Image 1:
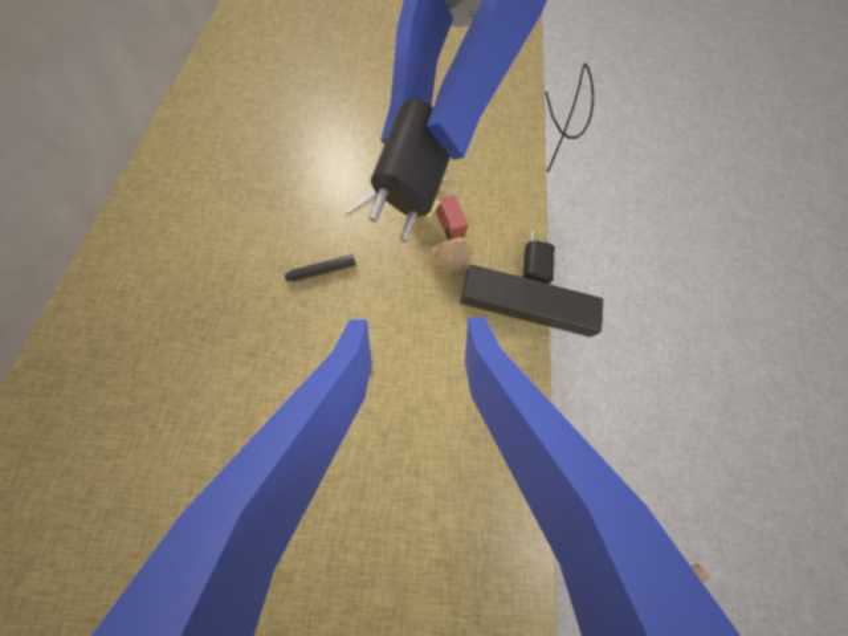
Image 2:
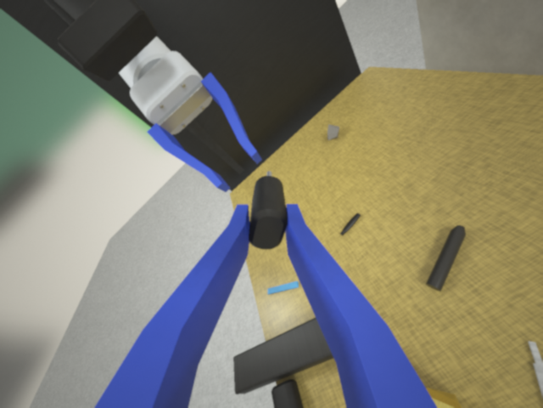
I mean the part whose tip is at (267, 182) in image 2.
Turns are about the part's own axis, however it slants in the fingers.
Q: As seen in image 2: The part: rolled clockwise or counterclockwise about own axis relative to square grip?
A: clockwise
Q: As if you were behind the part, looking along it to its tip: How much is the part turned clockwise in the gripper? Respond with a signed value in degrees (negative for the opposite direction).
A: 13
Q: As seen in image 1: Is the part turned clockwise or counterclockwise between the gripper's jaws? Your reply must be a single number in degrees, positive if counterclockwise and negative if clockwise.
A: 13
